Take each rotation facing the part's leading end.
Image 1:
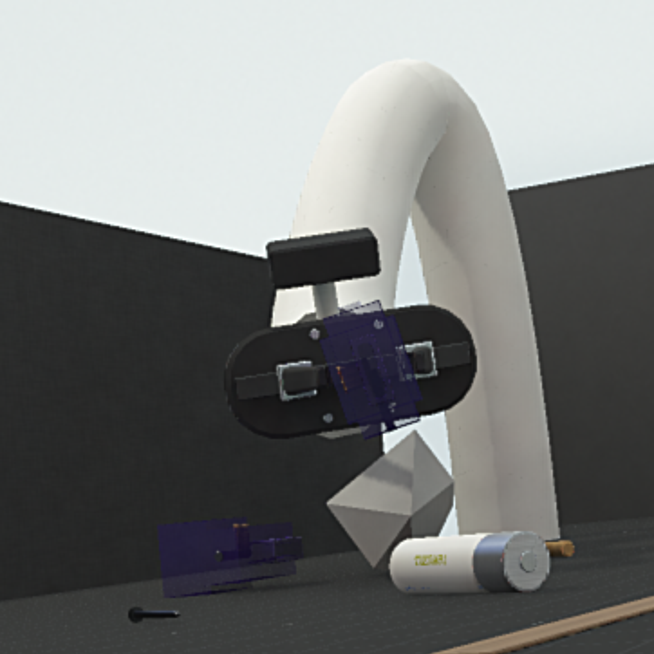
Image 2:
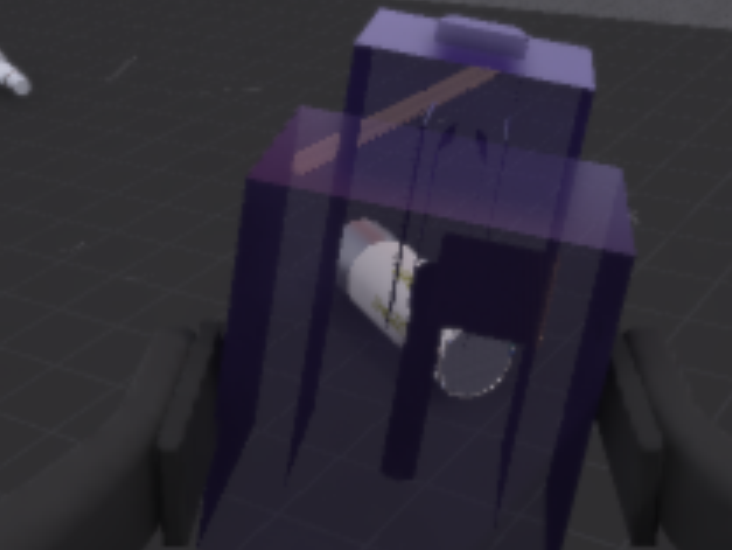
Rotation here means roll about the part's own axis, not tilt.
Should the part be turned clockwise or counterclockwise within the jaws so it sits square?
clockwise

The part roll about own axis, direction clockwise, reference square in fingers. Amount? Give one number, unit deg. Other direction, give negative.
-10

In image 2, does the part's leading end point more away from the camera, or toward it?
away
